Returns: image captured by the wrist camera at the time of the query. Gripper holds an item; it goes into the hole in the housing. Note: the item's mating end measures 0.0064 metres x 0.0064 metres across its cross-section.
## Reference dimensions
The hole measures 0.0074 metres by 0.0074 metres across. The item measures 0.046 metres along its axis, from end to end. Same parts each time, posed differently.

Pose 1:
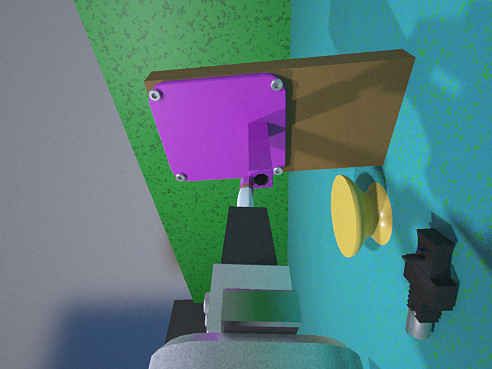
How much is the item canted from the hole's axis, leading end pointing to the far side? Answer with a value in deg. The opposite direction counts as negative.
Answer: -2
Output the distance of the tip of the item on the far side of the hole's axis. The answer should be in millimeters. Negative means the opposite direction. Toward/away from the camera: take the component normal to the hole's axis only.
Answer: 0.3
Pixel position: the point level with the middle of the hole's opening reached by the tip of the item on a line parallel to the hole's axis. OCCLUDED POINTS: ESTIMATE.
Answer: (247, 180)
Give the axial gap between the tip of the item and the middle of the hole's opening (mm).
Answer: 0.3

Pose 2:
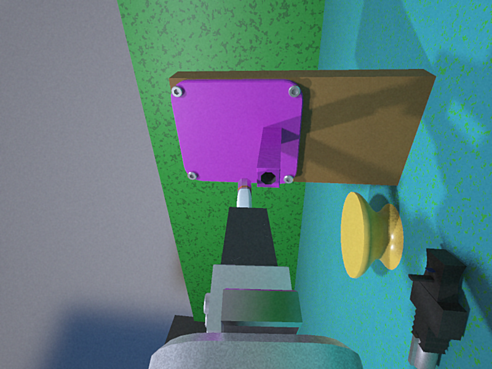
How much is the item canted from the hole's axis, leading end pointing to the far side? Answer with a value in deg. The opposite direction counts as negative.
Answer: -4
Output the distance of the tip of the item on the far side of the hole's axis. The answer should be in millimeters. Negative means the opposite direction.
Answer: 3.3
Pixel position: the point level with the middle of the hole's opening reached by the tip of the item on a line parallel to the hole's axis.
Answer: (245, 180)
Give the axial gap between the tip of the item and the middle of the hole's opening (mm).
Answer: 2.1

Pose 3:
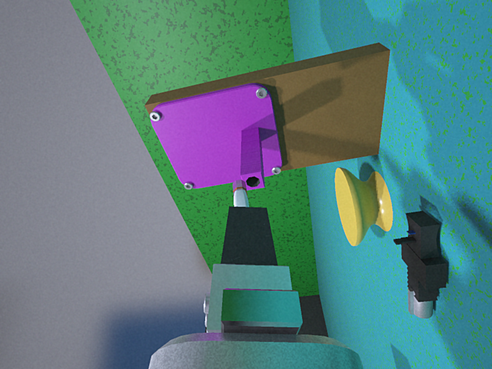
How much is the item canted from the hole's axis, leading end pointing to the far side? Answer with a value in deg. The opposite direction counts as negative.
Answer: 1
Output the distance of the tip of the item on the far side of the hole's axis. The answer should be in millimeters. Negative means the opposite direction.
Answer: -7.1
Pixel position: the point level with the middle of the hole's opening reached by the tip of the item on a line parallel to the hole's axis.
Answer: (239, 171)
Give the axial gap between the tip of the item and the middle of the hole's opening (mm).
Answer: 10.5

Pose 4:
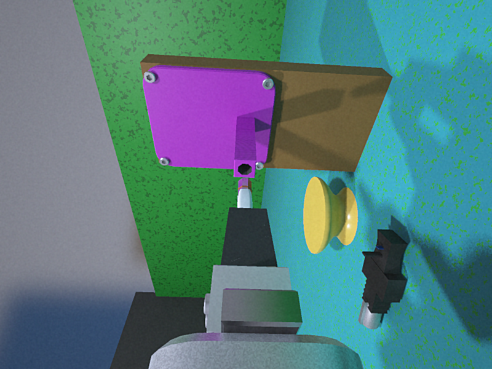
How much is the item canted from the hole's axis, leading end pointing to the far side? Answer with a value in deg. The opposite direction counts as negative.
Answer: 0
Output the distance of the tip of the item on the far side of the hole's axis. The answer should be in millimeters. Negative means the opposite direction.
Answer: 0.0
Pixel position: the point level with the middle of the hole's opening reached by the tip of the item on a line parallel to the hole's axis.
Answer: (244, 169)
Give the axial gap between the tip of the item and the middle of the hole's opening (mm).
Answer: 10.9

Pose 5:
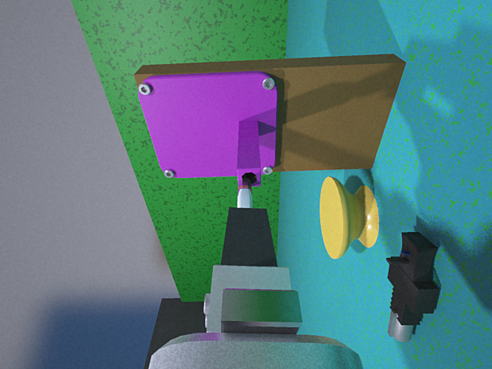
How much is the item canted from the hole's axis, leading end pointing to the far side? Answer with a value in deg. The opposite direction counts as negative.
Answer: 0
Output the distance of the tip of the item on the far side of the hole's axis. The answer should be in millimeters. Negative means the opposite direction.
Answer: 2.8
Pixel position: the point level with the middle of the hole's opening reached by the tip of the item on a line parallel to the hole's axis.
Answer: (244, 182)
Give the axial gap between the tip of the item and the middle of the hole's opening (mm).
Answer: 0.1

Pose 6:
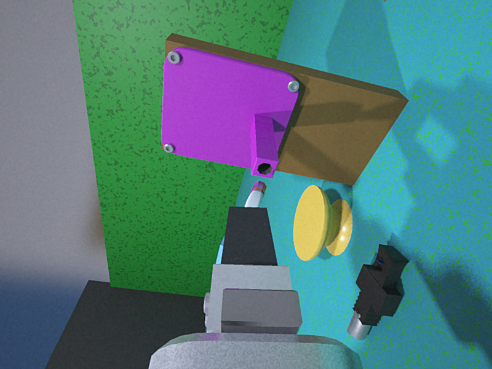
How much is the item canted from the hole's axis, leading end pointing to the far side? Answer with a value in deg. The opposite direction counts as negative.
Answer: 4
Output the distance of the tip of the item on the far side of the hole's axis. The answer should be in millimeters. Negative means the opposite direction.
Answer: 3.4
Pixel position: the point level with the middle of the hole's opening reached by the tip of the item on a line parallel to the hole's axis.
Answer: (259, 174)
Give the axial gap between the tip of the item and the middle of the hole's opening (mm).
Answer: 9.3

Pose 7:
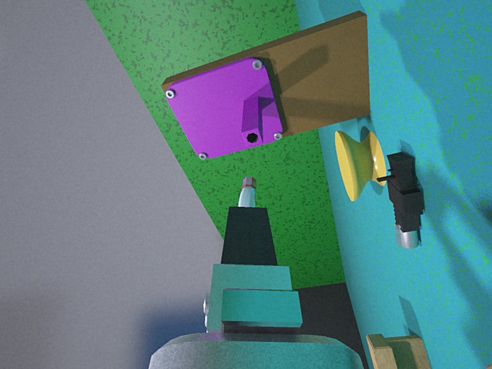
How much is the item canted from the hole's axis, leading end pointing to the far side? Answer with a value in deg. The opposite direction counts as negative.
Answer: -1
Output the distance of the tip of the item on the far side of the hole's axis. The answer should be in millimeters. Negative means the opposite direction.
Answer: -5.7
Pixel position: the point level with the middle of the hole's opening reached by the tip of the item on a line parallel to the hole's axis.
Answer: (251, 130)
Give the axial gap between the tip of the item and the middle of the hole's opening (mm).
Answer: 49.9

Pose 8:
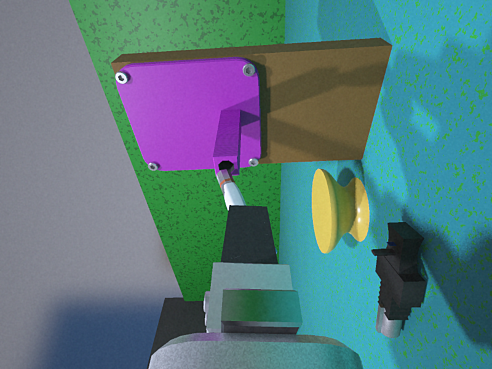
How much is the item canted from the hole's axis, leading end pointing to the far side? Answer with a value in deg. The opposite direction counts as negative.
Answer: -10
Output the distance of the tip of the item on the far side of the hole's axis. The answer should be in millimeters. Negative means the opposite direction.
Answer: 2.5
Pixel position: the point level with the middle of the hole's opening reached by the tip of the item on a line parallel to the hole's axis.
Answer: (223, 170)
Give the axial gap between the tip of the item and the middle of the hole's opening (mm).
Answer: 2.4
